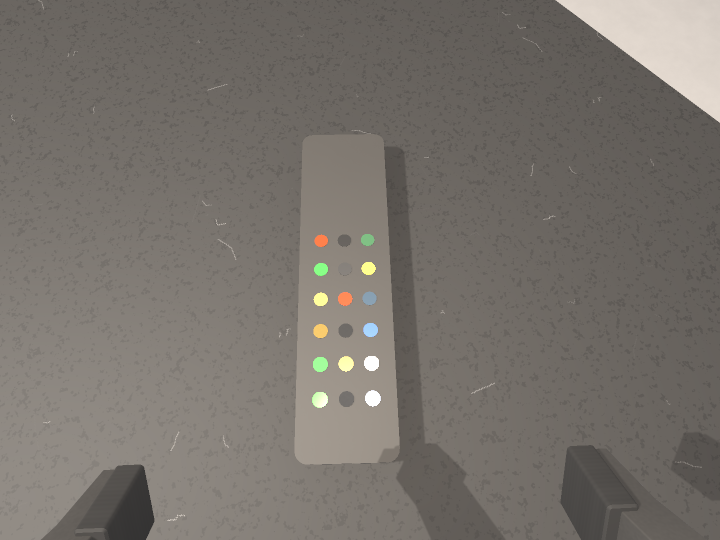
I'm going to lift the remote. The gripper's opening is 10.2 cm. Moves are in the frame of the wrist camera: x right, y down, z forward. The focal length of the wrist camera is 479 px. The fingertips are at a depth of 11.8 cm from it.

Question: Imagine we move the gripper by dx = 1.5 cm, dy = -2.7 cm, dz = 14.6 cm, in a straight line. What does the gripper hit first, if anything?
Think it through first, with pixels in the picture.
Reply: Path of the gripper's tip: (358, 483) to (385, 317)
Height above the table: 11.3 cm to -1.2 cm
After 12.9 cm, a finger hits the table at (493, 338).
Answer: The table

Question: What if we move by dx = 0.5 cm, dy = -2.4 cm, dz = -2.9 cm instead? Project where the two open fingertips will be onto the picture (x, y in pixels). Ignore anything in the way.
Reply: (108, 437) and (655, 414)

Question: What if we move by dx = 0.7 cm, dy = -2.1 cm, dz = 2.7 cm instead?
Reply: (211, 381) and (546, 368)

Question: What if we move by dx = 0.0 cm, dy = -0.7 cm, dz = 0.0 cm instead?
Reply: (151, 464) and (563, 446)
